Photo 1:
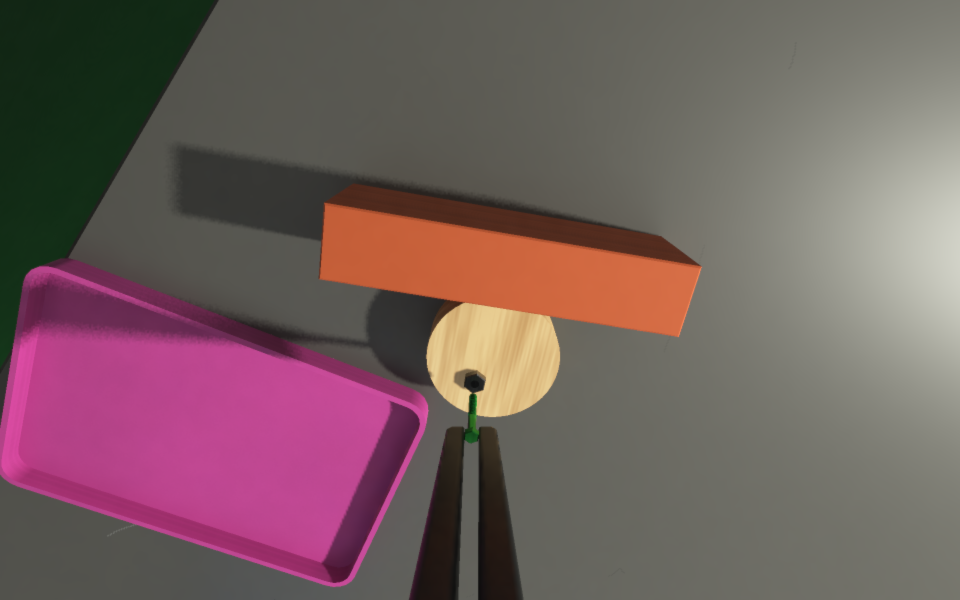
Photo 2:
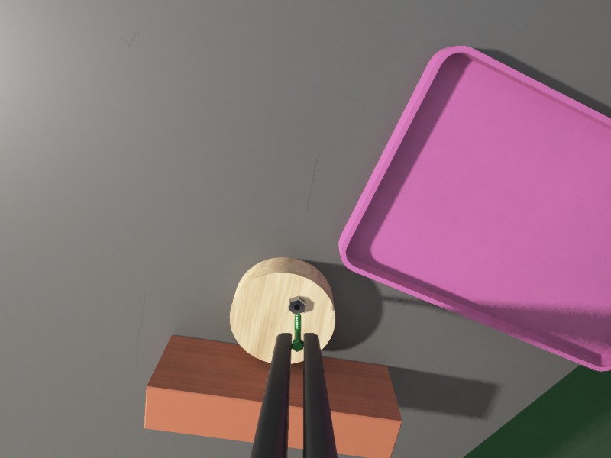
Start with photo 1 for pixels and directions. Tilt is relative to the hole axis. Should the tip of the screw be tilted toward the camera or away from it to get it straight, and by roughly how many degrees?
Away from the camera, 2°

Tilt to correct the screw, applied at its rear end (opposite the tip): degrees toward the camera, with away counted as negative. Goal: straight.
2°
